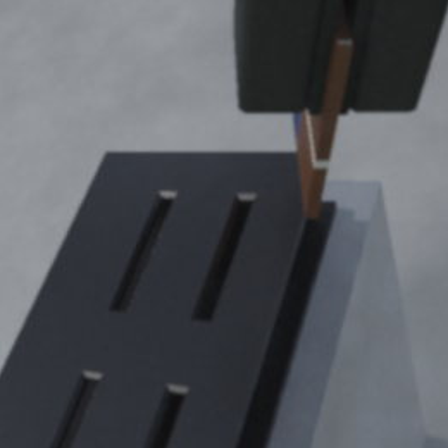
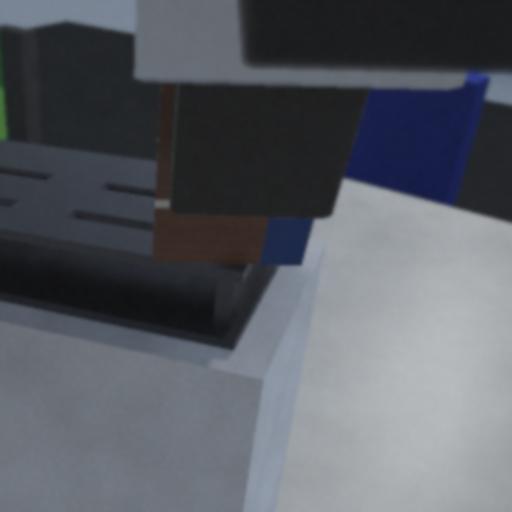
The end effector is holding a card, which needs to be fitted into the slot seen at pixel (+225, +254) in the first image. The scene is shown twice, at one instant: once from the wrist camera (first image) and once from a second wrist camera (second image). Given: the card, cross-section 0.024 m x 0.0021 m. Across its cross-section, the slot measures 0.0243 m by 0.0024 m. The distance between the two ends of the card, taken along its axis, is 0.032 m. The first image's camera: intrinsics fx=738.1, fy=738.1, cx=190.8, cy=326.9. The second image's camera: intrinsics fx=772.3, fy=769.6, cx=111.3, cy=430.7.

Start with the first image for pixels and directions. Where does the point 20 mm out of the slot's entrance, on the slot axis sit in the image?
(184, 170)
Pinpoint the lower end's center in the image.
(304, 165)
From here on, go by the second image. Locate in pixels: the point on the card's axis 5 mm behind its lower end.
(230, 236)
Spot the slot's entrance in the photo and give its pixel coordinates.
(136, 224)
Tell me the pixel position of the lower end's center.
(226, 260)
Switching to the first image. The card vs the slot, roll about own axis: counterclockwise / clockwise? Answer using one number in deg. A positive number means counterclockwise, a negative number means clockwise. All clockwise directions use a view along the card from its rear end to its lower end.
19.4
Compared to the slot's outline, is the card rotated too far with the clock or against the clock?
against
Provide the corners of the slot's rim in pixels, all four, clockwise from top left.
(239, 196), (252, 197), (209, 318), (195, 316)
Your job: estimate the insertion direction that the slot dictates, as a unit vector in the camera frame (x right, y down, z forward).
[0.32, 0.52, 0.79]
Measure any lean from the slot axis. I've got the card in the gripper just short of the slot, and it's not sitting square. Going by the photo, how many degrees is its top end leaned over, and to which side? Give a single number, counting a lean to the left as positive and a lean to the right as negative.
-18.3°
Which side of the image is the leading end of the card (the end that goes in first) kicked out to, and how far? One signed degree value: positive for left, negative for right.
18.3°
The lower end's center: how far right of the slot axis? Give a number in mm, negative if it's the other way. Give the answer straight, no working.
17.4
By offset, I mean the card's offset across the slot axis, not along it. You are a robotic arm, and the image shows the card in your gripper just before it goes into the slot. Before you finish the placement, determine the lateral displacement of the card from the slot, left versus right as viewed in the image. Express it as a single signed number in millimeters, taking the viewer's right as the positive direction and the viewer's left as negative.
+17.4 mm
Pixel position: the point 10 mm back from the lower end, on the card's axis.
(312, 119)
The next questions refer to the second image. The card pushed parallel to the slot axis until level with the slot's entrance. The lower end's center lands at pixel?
(225, 262)
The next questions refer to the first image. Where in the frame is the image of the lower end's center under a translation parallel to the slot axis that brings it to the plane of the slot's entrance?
(304, 167)
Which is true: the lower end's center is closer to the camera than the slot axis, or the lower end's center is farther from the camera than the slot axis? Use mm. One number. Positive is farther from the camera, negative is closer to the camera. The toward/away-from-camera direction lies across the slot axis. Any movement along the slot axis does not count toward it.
11.6
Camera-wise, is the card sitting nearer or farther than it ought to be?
farther
